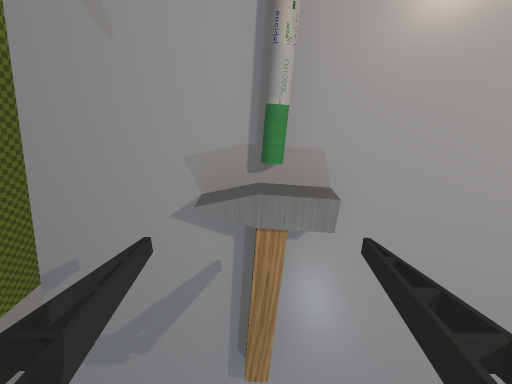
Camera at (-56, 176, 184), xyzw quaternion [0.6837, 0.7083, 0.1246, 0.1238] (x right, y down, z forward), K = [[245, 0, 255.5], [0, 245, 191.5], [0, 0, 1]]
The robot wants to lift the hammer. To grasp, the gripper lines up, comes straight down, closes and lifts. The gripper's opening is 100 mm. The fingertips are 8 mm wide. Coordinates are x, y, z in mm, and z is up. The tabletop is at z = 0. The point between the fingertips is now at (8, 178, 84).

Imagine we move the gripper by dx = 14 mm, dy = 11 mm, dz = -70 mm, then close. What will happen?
It's held firmly, and lifts cleanly.

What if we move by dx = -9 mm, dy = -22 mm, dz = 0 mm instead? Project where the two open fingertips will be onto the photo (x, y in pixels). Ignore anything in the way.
(103, 227) and (318, 227)

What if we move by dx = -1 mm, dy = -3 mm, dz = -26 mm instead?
(165, 218) and (339, 219)

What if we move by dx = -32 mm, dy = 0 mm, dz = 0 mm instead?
(143, 179) and (375, 180)

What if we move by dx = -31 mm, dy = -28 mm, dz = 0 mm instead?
(78, 179) and (310, 180)

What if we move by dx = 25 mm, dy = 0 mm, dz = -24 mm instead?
(172, 258) and (338, 259)

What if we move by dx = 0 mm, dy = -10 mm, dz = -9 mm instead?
(139, 234) and (336, 235)
